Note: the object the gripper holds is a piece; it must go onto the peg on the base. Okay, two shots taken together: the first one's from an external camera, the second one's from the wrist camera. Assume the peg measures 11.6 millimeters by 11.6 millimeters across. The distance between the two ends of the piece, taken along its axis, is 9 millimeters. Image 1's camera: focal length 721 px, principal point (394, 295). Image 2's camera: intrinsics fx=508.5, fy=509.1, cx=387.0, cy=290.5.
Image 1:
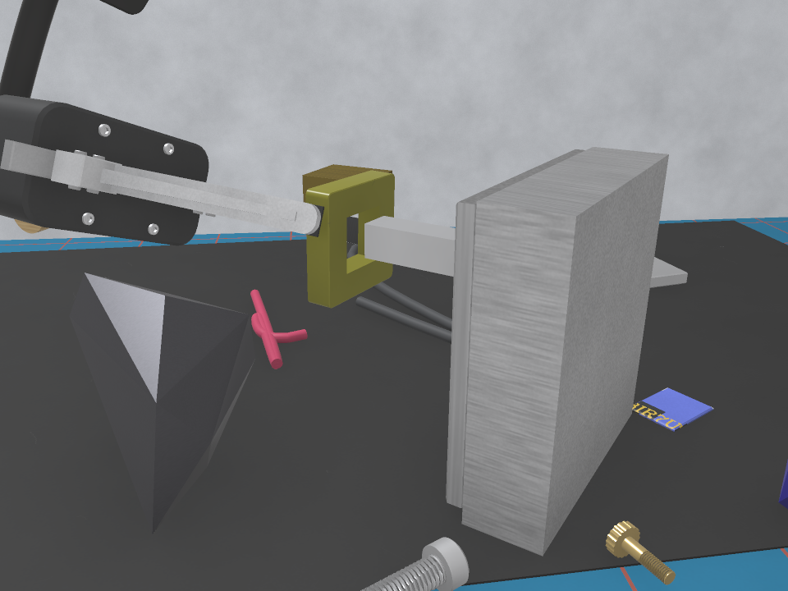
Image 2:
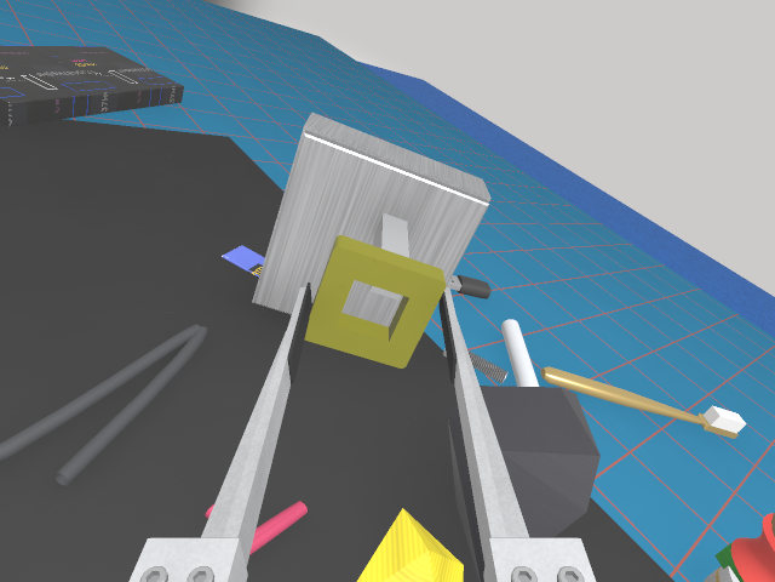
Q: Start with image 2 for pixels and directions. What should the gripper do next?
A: Move the piece 6.1 mm right. Then guide it straight on.
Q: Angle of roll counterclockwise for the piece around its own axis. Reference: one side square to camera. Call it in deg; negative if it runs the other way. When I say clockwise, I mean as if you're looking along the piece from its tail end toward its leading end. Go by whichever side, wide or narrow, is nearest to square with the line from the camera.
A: -18
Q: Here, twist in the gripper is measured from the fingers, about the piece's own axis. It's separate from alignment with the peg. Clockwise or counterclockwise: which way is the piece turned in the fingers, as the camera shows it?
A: clockwise
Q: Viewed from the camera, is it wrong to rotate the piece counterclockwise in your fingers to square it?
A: No
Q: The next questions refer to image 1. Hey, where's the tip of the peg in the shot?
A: (374, 236)
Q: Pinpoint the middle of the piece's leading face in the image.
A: (363, 239)
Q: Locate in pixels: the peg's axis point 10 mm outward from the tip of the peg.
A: (349, 231)
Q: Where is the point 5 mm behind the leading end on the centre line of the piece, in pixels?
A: (351, 236)
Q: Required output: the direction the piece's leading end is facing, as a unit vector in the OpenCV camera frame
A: [0.85, 0.22, -0.49]
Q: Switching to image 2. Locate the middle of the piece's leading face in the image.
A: (372, 298)
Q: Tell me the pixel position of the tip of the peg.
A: (390, 283)
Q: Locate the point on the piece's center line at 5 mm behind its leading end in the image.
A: (372, 305)
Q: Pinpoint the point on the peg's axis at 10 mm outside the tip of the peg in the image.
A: (389, 297)
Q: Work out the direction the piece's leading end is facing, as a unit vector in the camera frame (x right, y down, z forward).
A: [0.00, -0.51, 0.86]
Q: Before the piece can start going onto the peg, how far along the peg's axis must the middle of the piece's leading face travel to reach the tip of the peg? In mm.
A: 8.0 mm
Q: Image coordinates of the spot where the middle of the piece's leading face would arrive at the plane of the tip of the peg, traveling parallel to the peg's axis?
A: (373, 286)
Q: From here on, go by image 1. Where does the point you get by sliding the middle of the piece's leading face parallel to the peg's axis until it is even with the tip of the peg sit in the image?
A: (382, 242)
